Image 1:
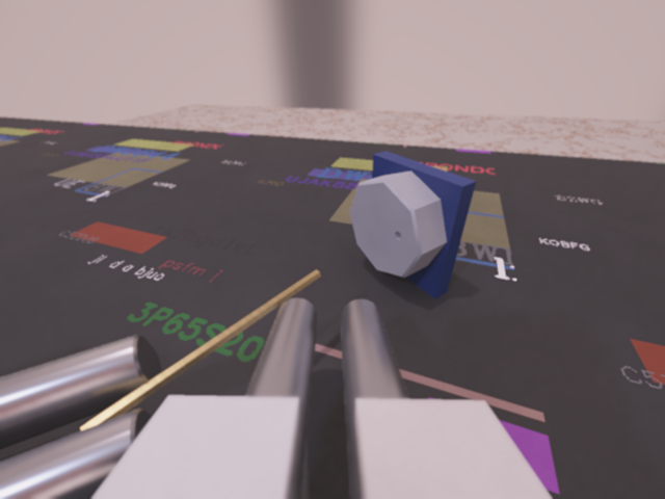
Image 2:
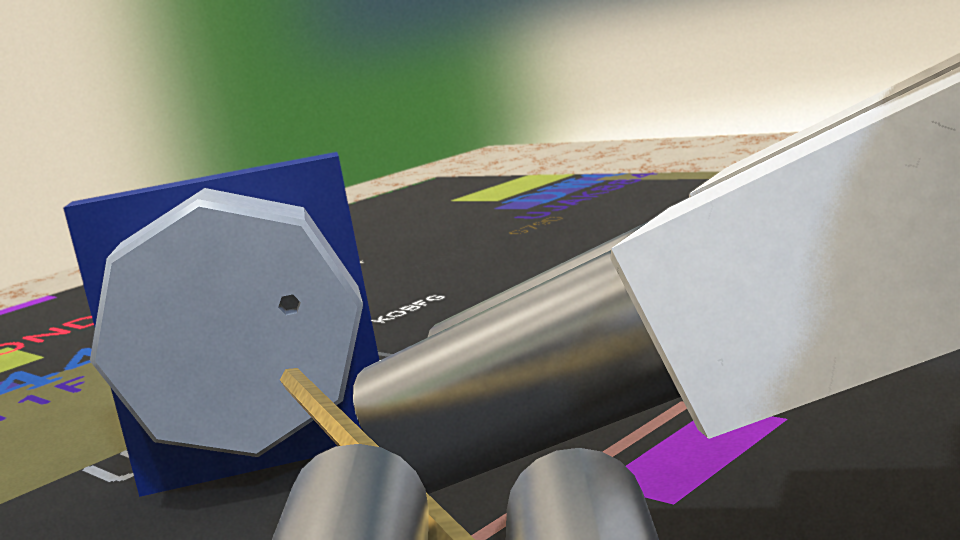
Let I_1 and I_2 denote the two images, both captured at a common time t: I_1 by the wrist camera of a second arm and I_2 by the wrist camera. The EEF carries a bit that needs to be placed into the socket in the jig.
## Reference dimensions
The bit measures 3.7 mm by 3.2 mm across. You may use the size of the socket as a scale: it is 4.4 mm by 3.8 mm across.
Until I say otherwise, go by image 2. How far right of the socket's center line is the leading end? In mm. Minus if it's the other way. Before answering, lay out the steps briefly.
Leading end at (291, 378), socket at (289, 304)
Gap along the axis ≈ 43.7 mm
Pushed straight in, it lands at (291, 309)
Its miss has a component of 1.7 px right
Scale that way ≈ 5.29 px/mm
Offset = 1.7 / 5.29 = 0.3 mm
Answer: 0.3
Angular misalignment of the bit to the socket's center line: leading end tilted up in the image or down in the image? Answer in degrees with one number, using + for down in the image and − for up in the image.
3
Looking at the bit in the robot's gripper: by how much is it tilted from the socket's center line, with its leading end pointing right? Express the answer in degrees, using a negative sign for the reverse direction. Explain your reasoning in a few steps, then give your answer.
Leading end at (291, 378)
50 mm back along its center line: (397, 486)
If it were straight, that would be at (291, 520)
The difference has a component of 107.3 px right
At about 9.38 px/mm, that's 107.3 / 9.38 = 11.4 mm
Its rear end leans asin(11.4 / 50) = 13° that way, so its leading end points left
Answer: -13
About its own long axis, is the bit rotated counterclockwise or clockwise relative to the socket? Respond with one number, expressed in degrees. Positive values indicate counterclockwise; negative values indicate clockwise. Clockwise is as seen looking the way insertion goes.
-11
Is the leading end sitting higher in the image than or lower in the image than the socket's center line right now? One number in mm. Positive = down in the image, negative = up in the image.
1.0
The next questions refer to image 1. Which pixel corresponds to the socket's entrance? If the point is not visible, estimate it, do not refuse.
(398, 235)
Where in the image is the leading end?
(318, 273)
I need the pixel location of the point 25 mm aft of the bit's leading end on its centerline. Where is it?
(266, 308)
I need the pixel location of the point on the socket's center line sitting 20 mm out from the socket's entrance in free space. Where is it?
(364, 250)
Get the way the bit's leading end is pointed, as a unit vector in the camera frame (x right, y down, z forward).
[0.67, -0.43, 0.60]
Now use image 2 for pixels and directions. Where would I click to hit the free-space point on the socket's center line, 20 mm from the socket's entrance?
(289, 331)
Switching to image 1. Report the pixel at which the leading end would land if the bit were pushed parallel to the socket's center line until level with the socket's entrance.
(398, 237)
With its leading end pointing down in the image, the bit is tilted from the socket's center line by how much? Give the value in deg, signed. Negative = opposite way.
-9
